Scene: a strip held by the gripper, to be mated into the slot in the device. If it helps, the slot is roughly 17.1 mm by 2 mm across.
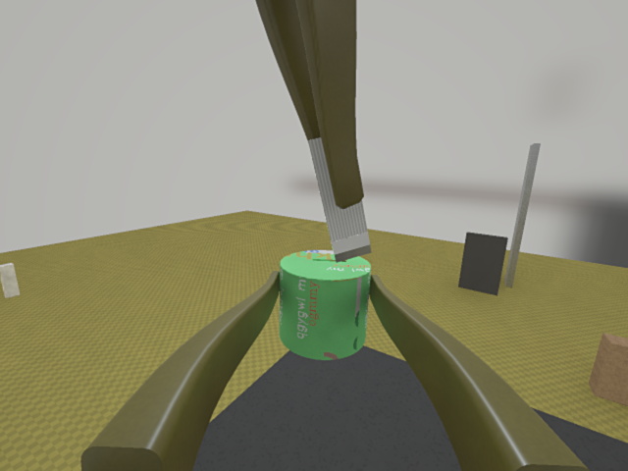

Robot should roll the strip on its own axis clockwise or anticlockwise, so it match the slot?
clockwise
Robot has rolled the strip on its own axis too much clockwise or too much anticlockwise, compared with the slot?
anticlockwise
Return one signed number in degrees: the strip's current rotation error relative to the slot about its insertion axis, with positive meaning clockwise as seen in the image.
-9.8
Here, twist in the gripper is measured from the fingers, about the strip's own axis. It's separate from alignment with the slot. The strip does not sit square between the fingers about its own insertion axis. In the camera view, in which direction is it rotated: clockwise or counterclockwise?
Clockwise
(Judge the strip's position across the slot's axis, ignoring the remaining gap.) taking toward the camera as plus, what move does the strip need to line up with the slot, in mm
-18 mm
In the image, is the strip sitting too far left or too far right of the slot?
Right
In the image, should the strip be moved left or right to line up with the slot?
Left
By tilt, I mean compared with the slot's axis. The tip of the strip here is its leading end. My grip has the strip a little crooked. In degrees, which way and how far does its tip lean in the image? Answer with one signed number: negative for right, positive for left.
-13.8°
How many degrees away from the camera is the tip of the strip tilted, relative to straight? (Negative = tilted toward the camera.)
11.1°
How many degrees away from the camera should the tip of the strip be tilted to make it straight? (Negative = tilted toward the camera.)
-11.1°
